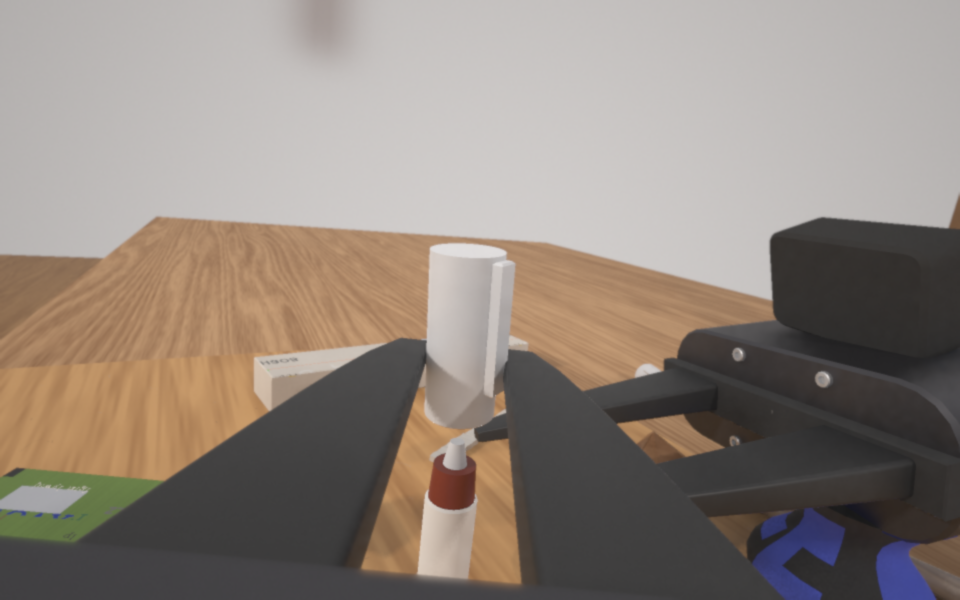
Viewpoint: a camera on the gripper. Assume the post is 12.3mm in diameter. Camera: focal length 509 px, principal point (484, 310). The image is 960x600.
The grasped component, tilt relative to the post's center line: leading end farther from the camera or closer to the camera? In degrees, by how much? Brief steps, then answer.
If it were straight, the grasped component would be seen about 65° from end-on
It's seen about 62° from end-on
Its tail end leans 65 - 62 = 3° closer to the camera, so its leading end points farther from the camera
So: farther, 3 degrees
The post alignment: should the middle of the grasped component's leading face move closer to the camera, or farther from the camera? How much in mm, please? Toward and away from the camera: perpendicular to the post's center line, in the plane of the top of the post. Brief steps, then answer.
Leading end at (459, 412), post at (457, 441)
Gap along the axis ≈ 10.1 mm
Pushed straight on, it lands at (455, 449)
Its miss has a component of 8.7 px closer to the camera
Scale that way ≈ 1.96 px/mm
Offset = 8.7 / 1.96 = 4.4 mm
So: farther, 4.4 mm
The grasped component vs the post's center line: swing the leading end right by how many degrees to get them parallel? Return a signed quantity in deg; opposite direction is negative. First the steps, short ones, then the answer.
Leading end at (459, 412)
30 mm back along its center line: (466, 291)
If it were straight, that would be at (472, 290)
The difference has a component of 6.2 px left
At about 4.43 px/mm, that's 6.2 / 4.43 = 1.4 mm
Its tail end leans asin(1.4 / 30) = 3° that way, so its leading end points right
So: -3
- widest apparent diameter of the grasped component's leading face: 69 px
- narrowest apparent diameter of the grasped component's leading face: 34 px
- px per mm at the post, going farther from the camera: 1.9
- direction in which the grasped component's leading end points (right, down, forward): [-0.06, 0.95, 0.29]
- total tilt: 5 degrees
